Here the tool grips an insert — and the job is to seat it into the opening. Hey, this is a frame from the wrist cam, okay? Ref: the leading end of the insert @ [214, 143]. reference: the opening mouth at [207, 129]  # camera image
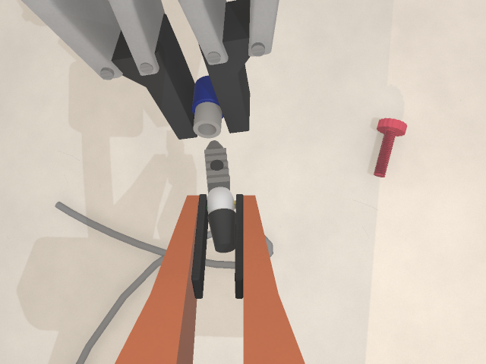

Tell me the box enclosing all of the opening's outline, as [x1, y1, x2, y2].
[197, 123, 216, 135]

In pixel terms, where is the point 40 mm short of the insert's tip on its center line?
[223, 232]

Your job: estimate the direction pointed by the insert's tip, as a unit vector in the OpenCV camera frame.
[-0.12, -0.81, 0.57]

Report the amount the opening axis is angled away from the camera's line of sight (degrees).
50.8°

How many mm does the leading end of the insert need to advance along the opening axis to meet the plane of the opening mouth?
7.3 mm

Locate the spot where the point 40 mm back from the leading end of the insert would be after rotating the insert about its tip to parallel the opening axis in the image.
[206, 235]

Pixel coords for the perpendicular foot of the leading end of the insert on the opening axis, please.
[205, 143]

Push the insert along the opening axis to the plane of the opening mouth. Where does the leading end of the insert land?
[215, 129]

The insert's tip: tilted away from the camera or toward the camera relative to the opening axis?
Away

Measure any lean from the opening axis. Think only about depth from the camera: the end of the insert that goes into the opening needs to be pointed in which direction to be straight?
Toward the camera

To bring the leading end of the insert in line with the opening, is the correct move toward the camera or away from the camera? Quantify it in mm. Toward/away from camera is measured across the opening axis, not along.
Away, 0.6 mm

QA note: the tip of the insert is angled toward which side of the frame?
Left

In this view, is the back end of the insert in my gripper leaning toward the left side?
No

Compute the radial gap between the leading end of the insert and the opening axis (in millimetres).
3.3 mm
